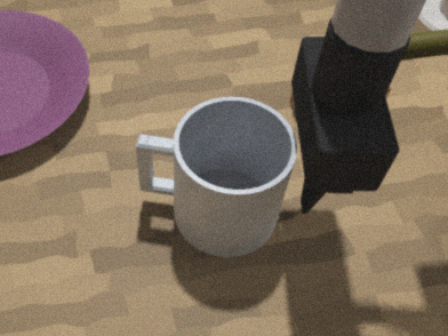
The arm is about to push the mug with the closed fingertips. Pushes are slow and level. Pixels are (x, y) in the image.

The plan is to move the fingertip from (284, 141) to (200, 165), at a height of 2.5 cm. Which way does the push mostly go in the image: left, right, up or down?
left

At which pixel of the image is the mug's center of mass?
(221, 183)

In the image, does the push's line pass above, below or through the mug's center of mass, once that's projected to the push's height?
Above it

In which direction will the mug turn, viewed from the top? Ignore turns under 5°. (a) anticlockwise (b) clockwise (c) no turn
a
